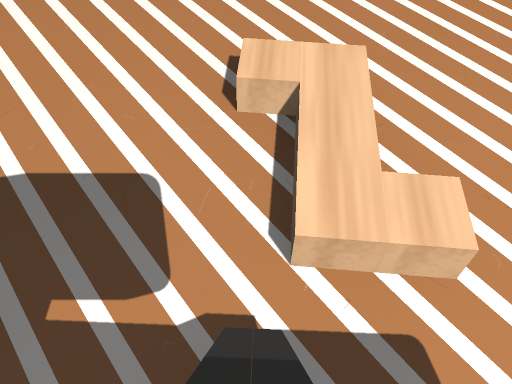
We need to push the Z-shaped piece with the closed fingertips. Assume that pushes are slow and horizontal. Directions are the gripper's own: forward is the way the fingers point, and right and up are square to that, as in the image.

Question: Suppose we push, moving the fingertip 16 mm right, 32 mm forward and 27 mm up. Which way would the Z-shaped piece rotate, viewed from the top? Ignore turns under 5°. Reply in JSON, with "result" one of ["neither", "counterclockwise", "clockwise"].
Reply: {"result": "neither"}
